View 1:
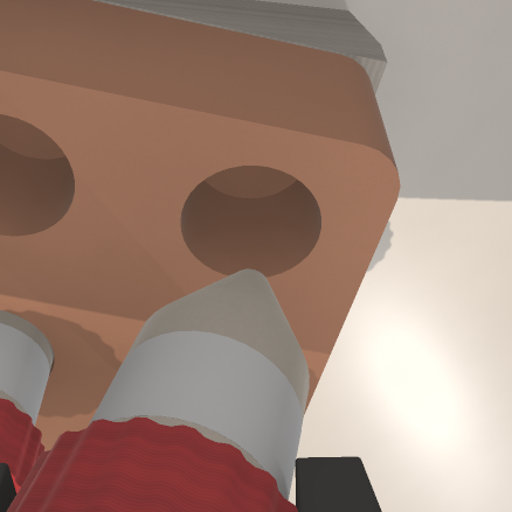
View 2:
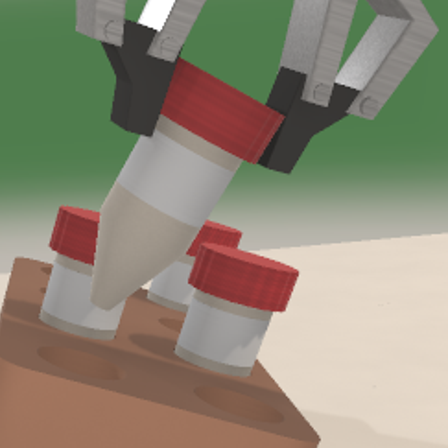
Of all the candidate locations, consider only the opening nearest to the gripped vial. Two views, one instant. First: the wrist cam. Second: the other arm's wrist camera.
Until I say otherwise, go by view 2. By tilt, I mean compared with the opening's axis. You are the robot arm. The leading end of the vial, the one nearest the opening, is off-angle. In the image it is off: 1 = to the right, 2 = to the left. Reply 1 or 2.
2
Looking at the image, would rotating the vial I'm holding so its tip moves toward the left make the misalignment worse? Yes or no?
Yes
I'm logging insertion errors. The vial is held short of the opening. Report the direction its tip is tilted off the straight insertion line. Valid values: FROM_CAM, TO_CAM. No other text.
FROM_CAM
